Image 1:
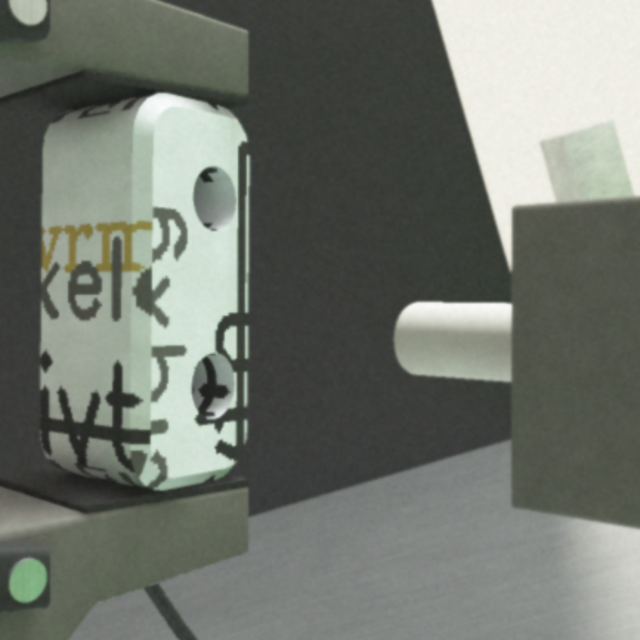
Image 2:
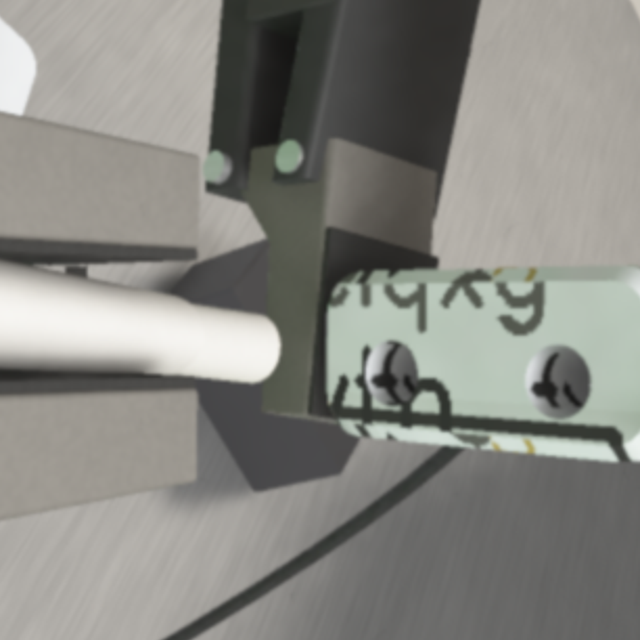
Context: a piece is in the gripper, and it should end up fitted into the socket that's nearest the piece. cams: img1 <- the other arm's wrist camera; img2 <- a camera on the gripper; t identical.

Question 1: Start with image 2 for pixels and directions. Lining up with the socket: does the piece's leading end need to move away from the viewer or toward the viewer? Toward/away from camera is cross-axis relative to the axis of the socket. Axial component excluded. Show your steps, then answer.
Image 2: leading end at [256, 348], socket at [391, 373]
Image 1: leading end at [414, 338], socket at [213, 385]
Let g be the gap along the axis, d the offset away from image 2's camera, and s the offset downward in image 2
s ≈ -3.1 mm
In image 2 it looks 14.2 mm out along the axis: 0.64 g + 0.77 d + 0.01 s = 14.2
In image 1 it looks -6.7 mm across the axis (down is positive): 0.99 d - 0.16 s = -6.7
Solving: g = 31.0 mm, d = -7.3 mm
Final answer: Away
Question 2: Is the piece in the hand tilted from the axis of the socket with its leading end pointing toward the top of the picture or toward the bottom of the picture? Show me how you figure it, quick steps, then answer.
Leading end at [256, 348]
30 mm back along its center line: [29, 318]
If it were straight, that would be at [28, 350]
The difference has a component of 31.8 px toward the top of the picture
At about 10.63 px/mm, that's 31.8 / 10.63 = 3.0 mm
Its rear end leans asin(3.0 / 30) = 6° that way, so its leading end points toward the bottom of the picture
Final answer: Down
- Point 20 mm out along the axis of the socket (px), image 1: [345, 397]
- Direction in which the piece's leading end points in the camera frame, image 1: [-0.66, 0.00, 0.75]
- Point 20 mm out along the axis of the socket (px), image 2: [279, 376]
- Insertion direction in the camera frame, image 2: [0.78, 0.01, 0.62]
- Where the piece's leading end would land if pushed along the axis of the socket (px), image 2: [437, 347]
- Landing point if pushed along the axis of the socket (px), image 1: [195, 330]
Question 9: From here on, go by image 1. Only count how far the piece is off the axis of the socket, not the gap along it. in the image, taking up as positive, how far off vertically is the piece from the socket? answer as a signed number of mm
+6.9 mm
